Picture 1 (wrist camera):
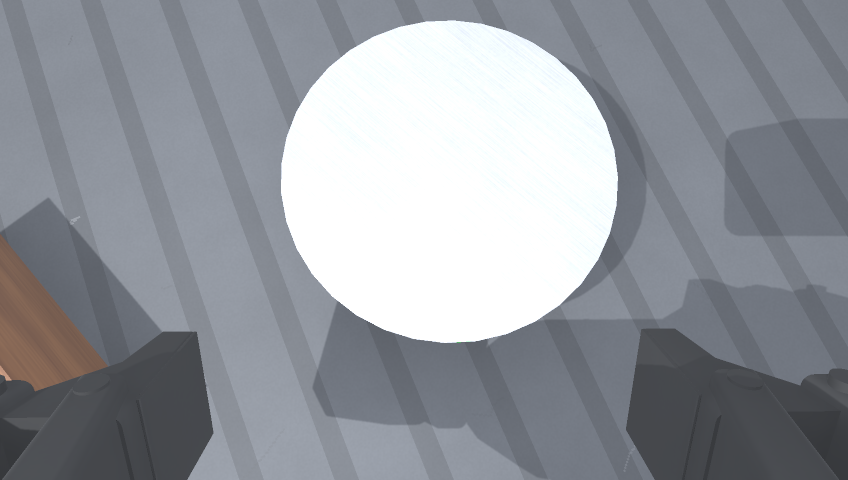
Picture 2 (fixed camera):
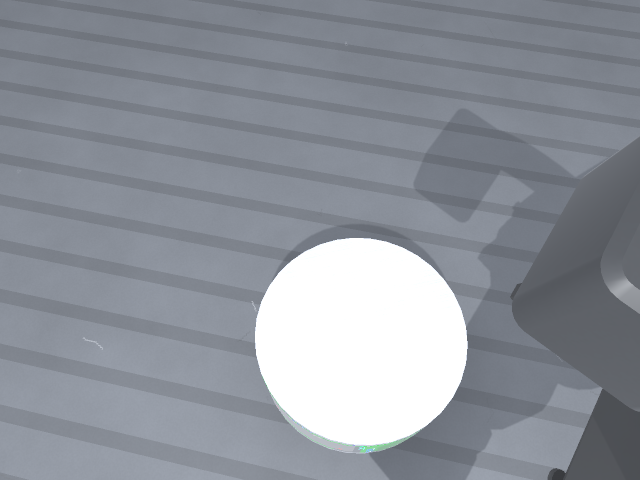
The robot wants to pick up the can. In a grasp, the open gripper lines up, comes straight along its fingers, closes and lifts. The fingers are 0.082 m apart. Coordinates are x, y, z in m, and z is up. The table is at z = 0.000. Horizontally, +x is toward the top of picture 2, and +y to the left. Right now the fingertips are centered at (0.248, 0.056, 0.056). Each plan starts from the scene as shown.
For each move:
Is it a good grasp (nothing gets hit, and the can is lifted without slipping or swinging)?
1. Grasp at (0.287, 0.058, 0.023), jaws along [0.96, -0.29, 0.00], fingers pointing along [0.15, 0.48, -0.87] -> No
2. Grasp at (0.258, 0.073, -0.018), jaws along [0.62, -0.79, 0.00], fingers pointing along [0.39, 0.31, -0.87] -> No
